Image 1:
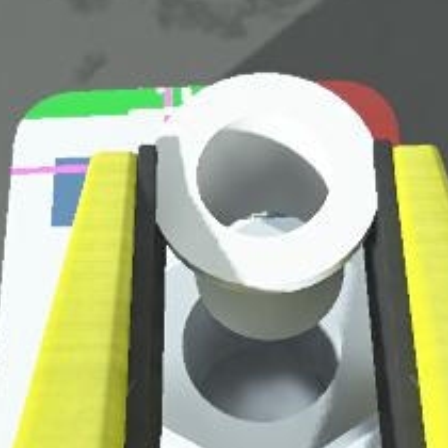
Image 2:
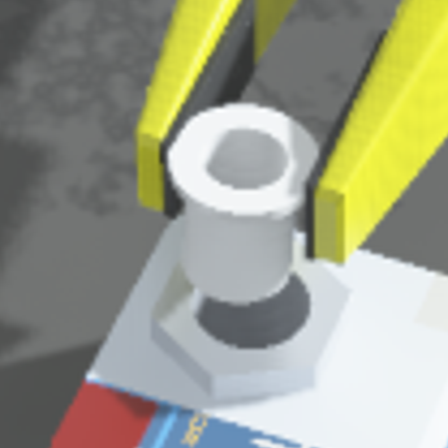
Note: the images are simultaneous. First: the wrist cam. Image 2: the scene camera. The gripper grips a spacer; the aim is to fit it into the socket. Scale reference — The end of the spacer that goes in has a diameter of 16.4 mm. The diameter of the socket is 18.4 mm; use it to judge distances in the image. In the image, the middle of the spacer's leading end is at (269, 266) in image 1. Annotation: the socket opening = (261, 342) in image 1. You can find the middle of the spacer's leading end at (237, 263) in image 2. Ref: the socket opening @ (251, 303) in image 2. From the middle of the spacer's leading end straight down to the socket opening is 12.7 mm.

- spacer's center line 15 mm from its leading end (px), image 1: (265, 207)
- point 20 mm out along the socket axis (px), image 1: (258, 265)
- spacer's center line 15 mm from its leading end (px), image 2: (242, 193)
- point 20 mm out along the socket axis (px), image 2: (253, 217)
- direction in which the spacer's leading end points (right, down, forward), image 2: [-0.06, 0.67, 0.74]
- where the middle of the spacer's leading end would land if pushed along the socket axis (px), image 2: (236, 316)
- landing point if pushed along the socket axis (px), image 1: (270, 314)

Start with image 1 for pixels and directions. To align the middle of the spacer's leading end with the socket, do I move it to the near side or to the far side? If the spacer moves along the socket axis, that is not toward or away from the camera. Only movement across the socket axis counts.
near side

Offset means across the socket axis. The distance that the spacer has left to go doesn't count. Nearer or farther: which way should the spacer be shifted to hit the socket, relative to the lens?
Nearer

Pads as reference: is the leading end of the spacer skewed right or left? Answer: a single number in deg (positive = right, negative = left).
2

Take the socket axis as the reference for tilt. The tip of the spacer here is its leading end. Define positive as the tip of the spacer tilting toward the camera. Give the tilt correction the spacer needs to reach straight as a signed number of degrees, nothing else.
3

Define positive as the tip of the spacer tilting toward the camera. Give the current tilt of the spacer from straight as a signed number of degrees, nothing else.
-3

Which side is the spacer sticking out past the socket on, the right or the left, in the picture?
right

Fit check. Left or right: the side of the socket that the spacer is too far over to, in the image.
Right
